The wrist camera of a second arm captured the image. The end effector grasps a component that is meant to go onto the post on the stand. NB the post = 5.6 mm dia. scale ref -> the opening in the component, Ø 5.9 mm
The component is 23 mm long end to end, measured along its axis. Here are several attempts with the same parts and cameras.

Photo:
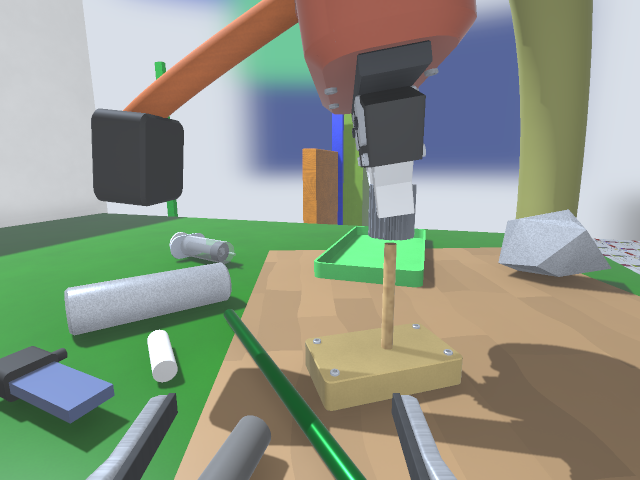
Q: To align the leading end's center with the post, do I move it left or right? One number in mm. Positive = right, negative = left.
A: 0.0

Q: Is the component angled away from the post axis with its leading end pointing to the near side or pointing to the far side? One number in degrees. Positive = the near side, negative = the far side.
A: 0

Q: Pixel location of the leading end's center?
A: (390, 235)

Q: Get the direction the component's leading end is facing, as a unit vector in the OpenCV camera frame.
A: [0.00, 0.98, 0.19]

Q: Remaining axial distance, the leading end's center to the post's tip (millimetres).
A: 3.7 mm

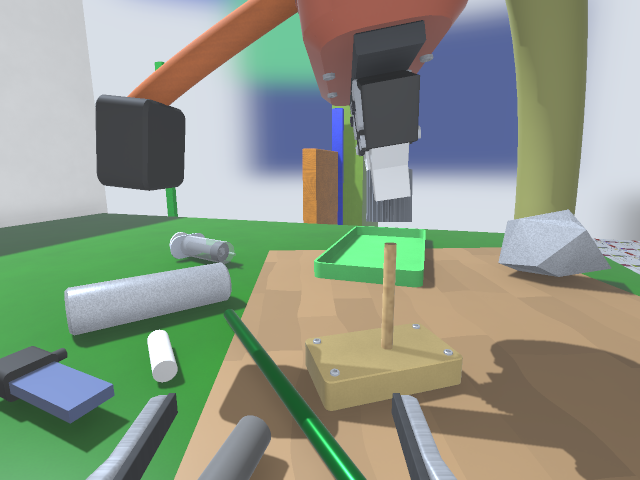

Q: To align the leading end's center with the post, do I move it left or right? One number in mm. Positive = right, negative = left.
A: 1.2

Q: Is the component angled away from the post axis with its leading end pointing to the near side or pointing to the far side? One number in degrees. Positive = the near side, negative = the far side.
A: 8

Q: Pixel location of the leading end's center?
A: (388, 221)

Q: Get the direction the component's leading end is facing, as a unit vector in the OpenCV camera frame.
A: [0.00, 1.00, 0.04]

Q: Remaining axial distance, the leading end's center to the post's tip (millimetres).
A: 10.0 mm

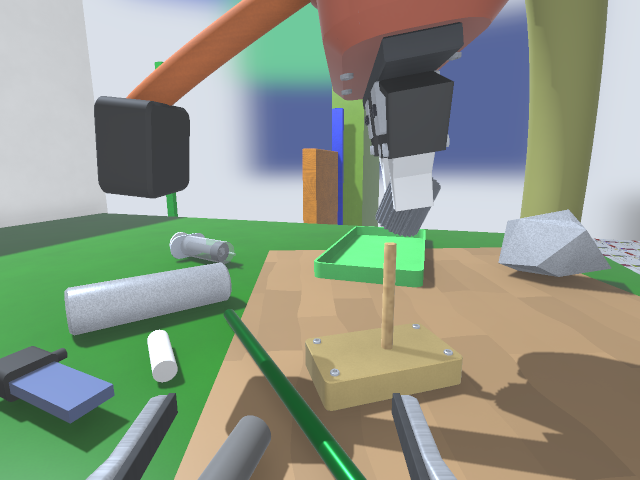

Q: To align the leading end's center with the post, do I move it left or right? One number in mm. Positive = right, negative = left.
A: -2.4

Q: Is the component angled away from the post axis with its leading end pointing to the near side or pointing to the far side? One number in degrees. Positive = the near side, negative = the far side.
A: -20

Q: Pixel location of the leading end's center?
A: (396, 223)

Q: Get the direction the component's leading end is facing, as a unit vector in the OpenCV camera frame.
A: [-0.25, 0.79, 0.55]

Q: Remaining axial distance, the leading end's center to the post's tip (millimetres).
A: 9.4 mm

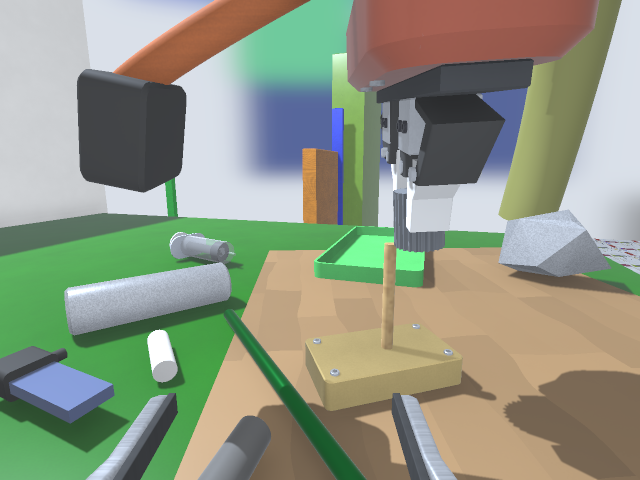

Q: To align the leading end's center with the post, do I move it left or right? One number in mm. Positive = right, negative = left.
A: -12.3

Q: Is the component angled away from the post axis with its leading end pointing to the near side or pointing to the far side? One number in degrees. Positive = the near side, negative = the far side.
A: -4

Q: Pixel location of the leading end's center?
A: (419, 244)

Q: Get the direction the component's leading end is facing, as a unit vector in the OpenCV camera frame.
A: [0.08, 0.97, 0.25]

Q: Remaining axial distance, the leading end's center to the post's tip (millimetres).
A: 2.2 mm

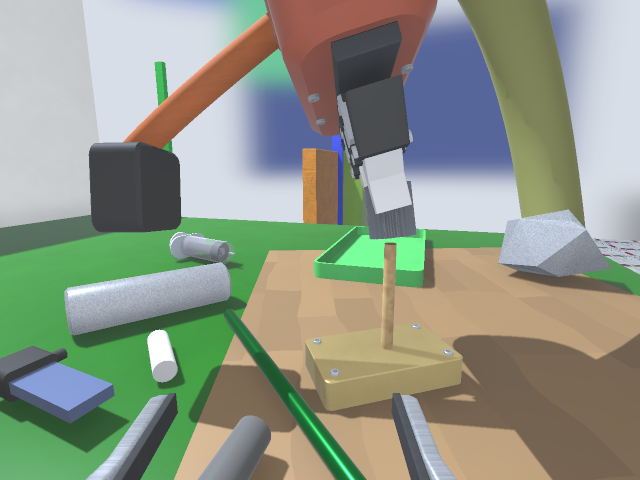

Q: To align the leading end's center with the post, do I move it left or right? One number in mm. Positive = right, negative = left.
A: -0.9

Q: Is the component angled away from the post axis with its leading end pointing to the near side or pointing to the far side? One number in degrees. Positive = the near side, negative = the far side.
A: 8

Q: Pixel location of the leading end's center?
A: (392, 236)

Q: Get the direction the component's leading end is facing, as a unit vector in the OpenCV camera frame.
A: [0.12, 0.99, 0.03]

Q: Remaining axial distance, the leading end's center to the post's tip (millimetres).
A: 4.1 mm

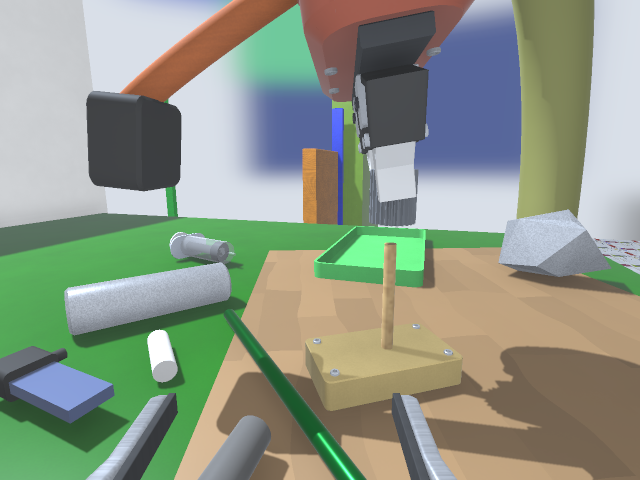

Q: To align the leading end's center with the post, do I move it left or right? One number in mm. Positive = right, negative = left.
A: -0.2

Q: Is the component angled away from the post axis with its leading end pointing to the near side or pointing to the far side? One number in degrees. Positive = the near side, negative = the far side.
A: -1

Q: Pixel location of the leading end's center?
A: (391, 222)

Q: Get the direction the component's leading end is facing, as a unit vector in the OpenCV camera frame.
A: [0.00, 0.98, 0.21]

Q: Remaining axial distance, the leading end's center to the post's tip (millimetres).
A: 10.3 mm

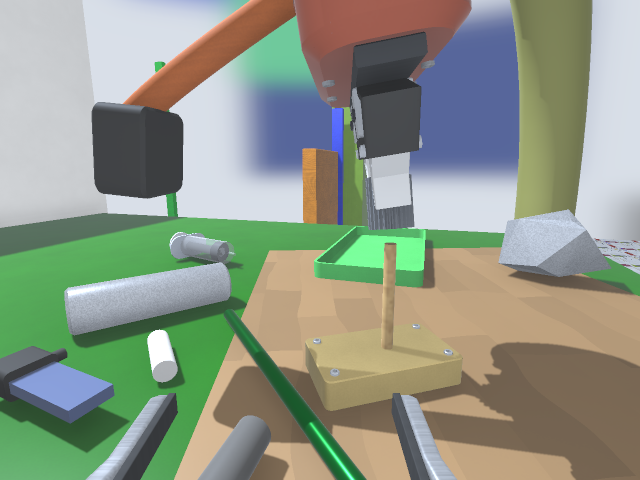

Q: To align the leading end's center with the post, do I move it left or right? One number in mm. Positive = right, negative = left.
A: 0.0

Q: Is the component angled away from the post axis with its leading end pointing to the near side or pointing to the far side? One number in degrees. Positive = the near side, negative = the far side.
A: 8

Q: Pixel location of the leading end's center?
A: (391, 228)

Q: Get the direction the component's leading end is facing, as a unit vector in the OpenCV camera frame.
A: [0.07, 1.00, 0.04]

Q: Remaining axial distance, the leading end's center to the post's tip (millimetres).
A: 7.3 mm
